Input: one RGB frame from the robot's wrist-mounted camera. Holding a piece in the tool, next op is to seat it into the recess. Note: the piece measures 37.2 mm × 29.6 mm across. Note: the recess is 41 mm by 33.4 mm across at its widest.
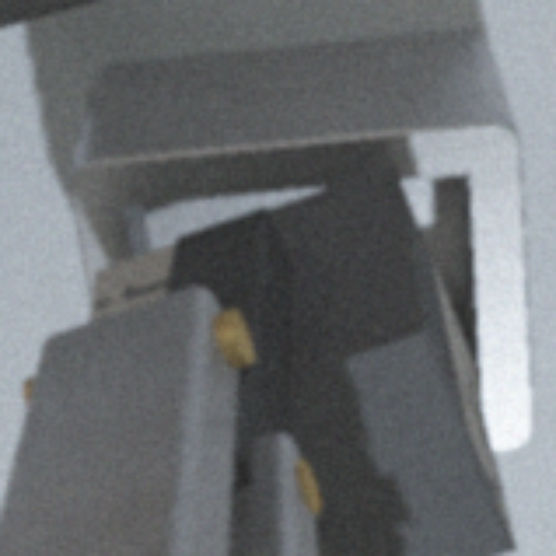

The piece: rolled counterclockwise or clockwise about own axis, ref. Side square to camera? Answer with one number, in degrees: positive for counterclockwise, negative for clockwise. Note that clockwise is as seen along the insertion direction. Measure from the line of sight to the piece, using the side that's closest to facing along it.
17.9

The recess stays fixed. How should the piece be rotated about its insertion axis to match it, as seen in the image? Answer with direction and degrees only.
clockwise 15.2 degrees

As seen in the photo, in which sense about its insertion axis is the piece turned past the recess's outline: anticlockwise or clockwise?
anticlockwise

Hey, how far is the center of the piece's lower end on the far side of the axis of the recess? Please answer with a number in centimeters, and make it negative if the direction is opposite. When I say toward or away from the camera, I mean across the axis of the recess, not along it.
-0.19

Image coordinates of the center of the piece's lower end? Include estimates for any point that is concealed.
(288, 318)

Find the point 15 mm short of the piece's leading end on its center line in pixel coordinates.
(293, 383)

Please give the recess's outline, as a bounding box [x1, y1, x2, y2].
[124, 173, 484, 442]

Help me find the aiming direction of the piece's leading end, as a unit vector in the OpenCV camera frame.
[-0.04, -0.50, 0.87]

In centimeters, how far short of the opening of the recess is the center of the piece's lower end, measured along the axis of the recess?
0.44 cm

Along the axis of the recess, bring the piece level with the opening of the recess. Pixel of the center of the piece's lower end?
(288, 300)

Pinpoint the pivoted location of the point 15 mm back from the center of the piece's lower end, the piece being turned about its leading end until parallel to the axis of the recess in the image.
(290, 383)
